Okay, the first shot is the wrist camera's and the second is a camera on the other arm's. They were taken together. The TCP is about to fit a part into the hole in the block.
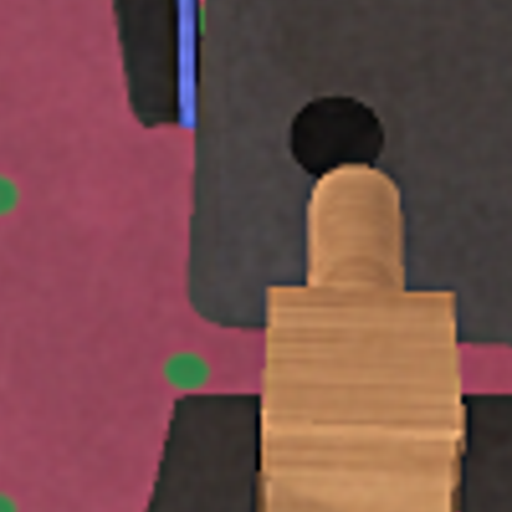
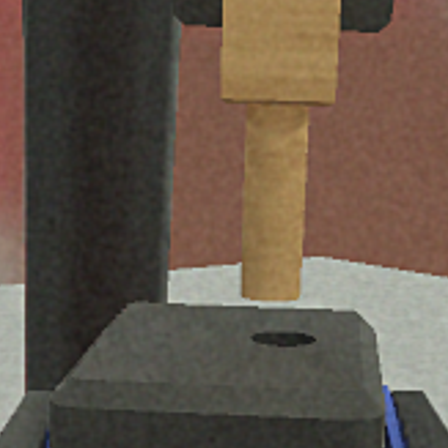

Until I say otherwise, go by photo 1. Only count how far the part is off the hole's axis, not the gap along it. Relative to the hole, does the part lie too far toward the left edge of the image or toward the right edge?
It lies too far toward the right edge.
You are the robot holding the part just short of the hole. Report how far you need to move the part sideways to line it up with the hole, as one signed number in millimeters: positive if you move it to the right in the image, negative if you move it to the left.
-1 mm
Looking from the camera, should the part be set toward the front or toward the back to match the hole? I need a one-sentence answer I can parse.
It should be set toward the front.
